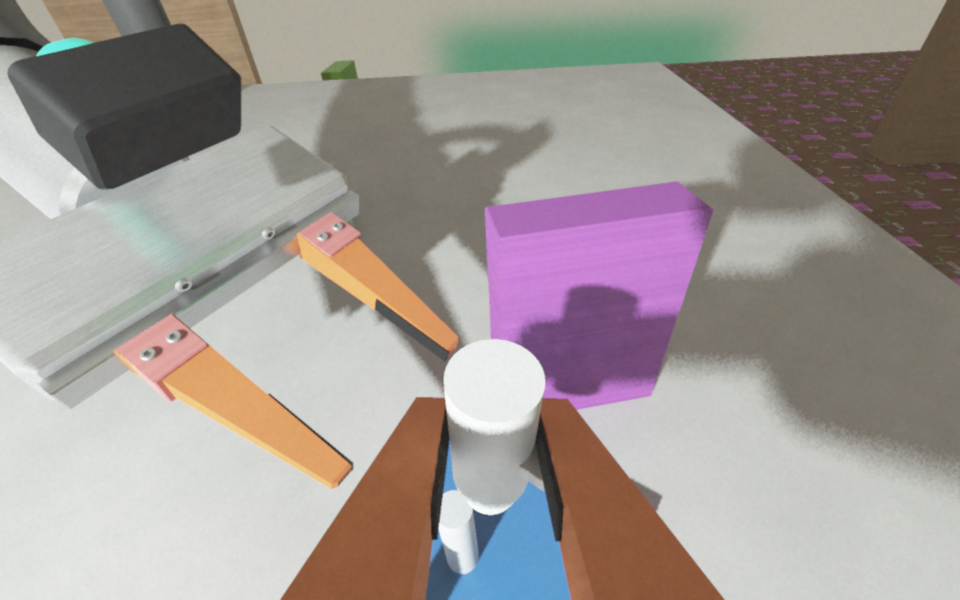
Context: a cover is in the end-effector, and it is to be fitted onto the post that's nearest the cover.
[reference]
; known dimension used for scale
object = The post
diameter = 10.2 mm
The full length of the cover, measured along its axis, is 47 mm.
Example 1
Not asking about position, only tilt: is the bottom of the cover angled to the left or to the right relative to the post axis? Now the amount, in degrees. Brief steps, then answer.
Bottom at (490, 485)
30 mm back along its center line: (492, 425)
If it were straight, that would be at (485, 418)
The difference has a component of 5.5 px to the right
At about 4.66 px/mm, that's 5.5 / 4.66 = 1.2 mm
Its upper end leans asin(1.2 / 30) = 2° that way, so its bottom points to the left
So: Left, 2°

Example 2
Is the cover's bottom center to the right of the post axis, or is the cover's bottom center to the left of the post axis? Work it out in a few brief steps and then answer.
Bottom at (490, 485), post at (453, 508)
Gap along the axis ≈ 8.7 mm
Pushed straight on, it lands at (491, 500)
Its miss has a component of 38.4 px to the right
Scale that way ≈ 3.68 px/mm
Offset = 38.4 / 3.68 = 10.4 mm
So: Right

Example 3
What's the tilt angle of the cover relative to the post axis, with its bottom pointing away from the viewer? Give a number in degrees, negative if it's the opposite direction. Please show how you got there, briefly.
If it were straight, the cover would be seen about 26° from end-on
It's seen about 23° from end-on
Its upper end leans 26 - 23 = 3° toward the viewer, so its bottom points away from the viewer
So: +3
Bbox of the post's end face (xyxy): [434, 490, 472, 528]
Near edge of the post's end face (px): (455, 528)
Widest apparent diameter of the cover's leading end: 57 px
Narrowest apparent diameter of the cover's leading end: 55 px
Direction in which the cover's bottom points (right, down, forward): [0.01, 0.73, 0.69]
